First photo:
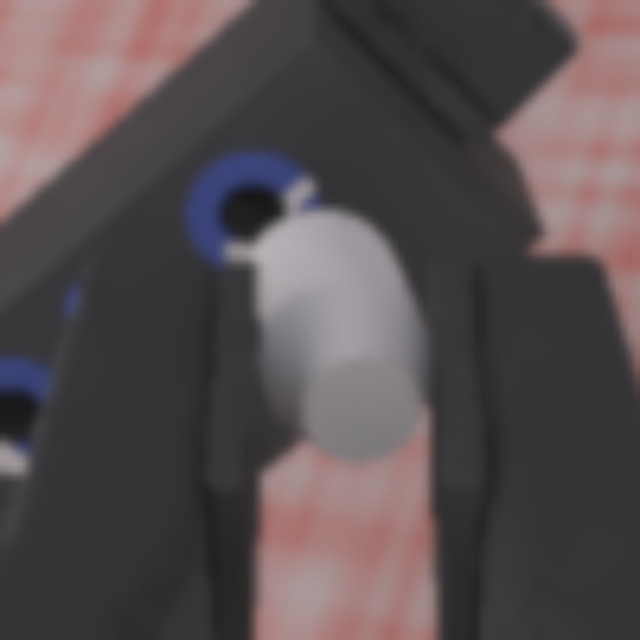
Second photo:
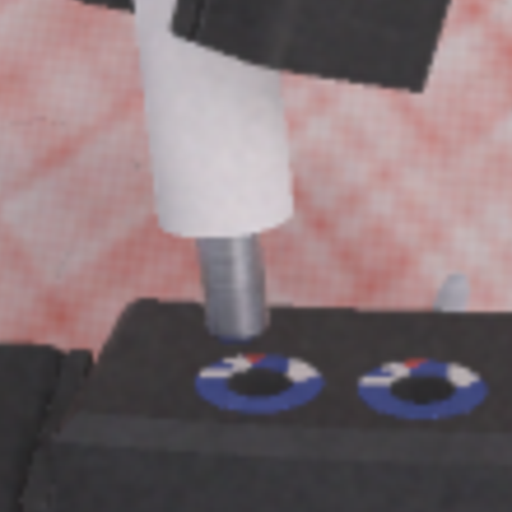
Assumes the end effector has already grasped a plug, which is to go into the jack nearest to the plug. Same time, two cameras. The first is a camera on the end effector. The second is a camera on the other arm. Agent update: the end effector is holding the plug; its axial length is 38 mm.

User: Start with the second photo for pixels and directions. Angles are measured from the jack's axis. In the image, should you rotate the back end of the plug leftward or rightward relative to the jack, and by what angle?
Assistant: Rightward, 5°

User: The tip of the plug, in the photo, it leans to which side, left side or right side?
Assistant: right

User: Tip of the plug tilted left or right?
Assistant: Right

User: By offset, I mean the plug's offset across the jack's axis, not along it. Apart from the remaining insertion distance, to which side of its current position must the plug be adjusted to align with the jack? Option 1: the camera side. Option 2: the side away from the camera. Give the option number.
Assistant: 1

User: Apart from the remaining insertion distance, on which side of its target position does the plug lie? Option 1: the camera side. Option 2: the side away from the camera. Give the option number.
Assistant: 2

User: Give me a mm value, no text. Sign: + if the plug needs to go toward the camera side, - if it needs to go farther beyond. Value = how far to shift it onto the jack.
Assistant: 4.2

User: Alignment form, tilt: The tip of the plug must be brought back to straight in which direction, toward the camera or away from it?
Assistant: The tip must be brought back 2° away from the camera.

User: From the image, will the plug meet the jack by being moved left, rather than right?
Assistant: No

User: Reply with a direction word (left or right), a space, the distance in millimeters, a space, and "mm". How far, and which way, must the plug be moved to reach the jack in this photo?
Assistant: right 1.6 mm
